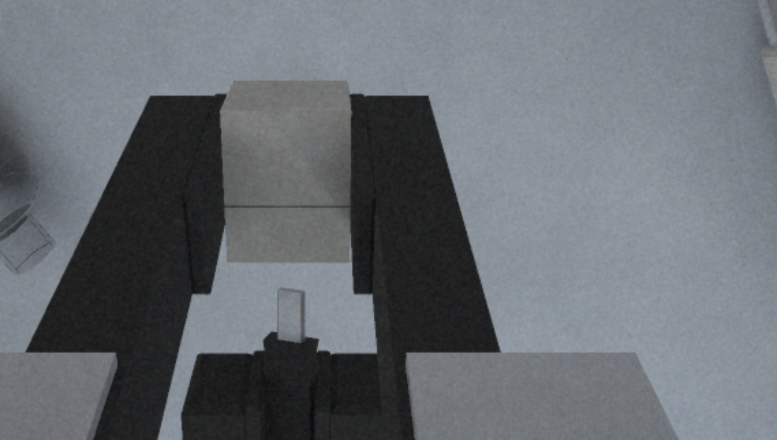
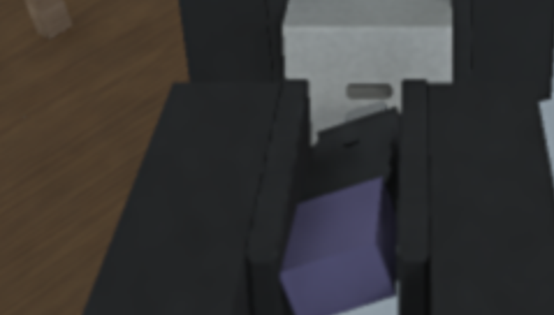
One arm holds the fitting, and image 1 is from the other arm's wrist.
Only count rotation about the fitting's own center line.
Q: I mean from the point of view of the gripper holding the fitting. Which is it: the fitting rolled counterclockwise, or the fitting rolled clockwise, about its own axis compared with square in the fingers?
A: counterclockwise
